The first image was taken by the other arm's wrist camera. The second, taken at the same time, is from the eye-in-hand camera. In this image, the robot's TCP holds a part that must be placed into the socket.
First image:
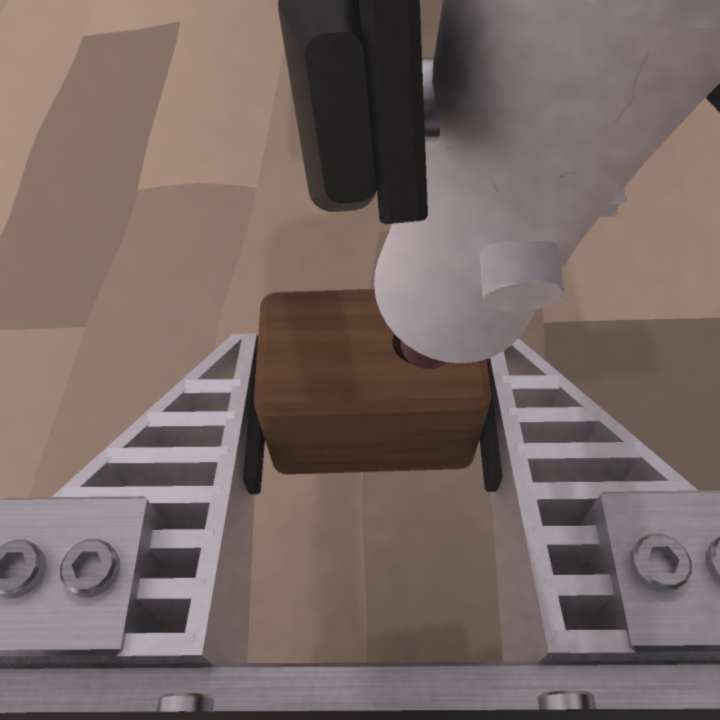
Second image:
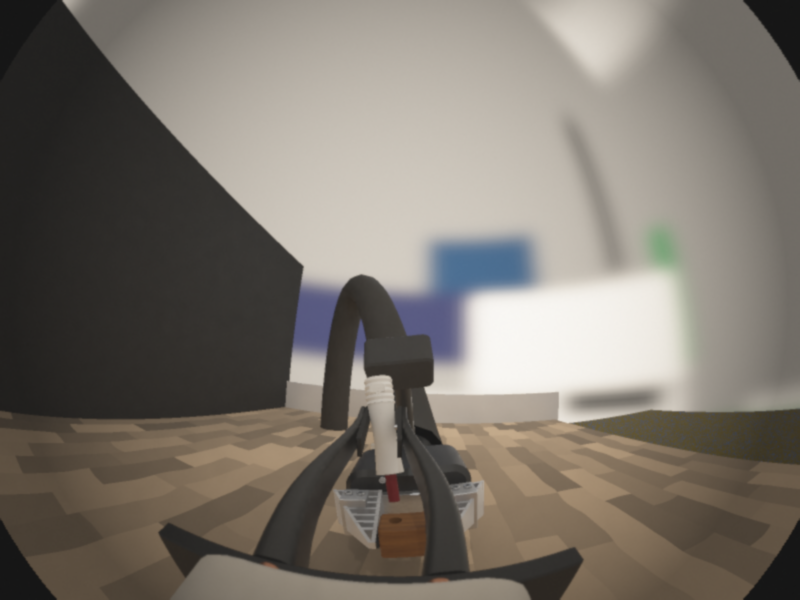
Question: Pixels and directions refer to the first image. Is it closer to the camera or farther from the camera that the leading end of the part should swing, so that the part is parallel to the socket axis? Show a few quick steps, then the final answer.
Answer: If it were straight, the part would be seen about 34° from end-on
It's seen about 21° from end-on
Its back end leans 34 - 21 = 13° closer to the camera, so its leading end points farther from the camera
=> closer
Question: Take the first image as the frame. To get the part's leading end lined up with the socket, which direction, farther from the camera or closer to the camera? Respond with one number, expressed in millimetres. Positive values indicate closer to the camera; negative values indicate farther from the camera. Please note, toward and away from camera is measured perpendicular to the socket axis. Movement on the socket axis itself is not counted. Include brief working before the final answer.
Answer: The first image: leading end at (427, 344), socket at (419, 342)
The second image: leading end at (394, 501), socket at (395, 520)
Let g be the gap along the axis, d the offset away from the first image's camera, and s the offset to the right in the first image
s ≈ 1.0 mm
In the first image it looks -0.2 mm out along the axis: 0.56 g + 0.83 d - 0.01 s = -0.2
In the second image it looks 11.3 mm out along the axis: 0.87 g - 0.48 d + 0.11 s = 11.3
Solving: g = 9.3 mm, d = -6.5 mm
=> -6.5
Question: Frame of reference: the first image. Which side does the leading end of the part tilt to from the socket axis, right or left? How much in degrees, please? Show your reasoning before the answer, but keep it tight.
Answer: Leading end at (427, 344)
30 mm back along its center line: (488, 217)
If it were straight, that would be at (450, 137)
The difference has a component of 44.4 px right
At about 12.84 px/mm, that's 44.4 / 12.84 = 3.5 mm
Its back end leans asin(3.5 / 30) = 7° that way, so its leading end points left
=> left, 7°
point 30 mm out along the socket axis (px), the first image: (435, 169)
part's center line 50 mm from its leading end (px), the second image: (382, 417)
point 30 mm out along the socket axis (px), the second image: (390, 472)
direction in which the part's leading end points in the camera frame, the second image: [0.14, 0.86, -0.49]
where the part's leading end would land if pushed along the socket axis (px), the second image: (395, 515)
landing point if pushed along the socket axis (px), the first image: (422, 384)
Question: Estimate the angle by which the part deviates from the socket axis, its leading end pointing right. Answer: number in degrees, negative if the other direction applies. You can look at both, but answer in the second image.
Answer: 3
